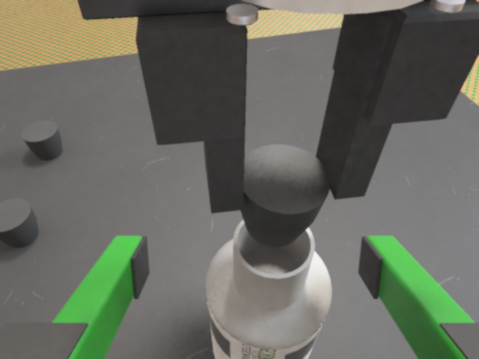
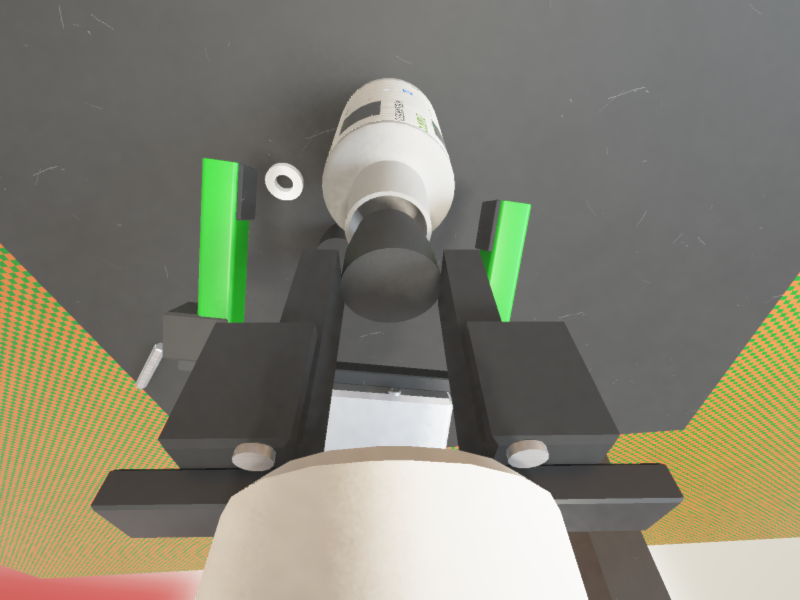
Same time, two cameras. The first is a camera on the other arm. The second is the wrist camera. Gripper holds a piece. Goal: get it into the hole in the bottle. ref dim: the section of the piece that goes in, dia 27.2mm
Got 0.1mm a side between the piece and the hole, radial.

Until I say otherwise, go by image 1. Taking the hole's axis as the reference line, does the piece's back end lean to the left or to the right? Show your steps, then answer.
Leading end at (273, 221)
20 mm back along its center line: (281, 186)
If it were straight, that would be at (277, 184)
The difference has a component of 4.0 px to the right
At about 3.11 px/mm, that's 4.0 / 3.11 = 1.3 mm
Its back end leans asin(1.3 / 20) = 4° that way, so its leading end points to the left
=> right
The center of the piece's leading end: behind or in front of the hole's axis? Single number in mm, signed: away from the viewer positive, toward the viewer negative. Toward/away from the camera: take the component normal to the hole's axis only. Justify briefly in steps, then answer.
Image 1: leading end at (273, 221), hole at (273, 241)
Image 2: leading end at (387, 236), hole at (388, 231)
Let g be the gap along the axis, d the offset away from image 1's camera, and s the offset to the right in image 1
s ≈ -1.1 mm
In image 1 it looks 6.9 mm out along the axis: 0.56 g + 0.83 d + 0.01 s = 6.9
In image 2 it looks 1.6 mm out along the axis: 0.52 g - 0.81 d + 0.26 s = 1.6
Solving: g = 8.1 mm, d = 2.9 mm
=> 2.9
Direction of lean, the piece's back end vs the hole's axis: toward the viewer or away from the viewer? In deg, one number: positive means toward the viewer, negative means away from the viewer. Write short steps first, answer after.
If it were straight, the piece would be seen about 37° from end-on
It's seen about 35° from end-on
Its back end leans 37 - 35 = 2° toward the viewer, so its leading end points away from the viewer
=> 2
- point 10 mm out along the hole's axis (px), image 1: (276, 225)
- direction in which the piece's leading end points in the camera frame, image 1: [-0.06, 0.66, 0.75]
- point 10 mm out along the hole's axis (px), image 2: (388, 247)
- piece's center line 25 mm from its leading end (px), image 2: (391, 288)
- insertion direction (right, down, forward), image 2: [-0.02, -0.65, 0.76]
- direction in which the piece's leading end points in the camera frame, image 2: [-0.07, -0.69, 0.72]
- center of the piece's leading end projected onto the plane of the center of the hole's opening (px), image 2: (387, 223)
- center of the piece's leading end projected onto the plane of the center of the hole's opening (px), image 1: (271, 234)
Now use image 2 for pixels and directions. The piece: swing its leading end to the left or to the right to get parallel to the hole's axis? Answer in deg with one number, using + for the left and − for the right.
-3
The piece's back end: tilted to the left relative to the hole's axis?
no
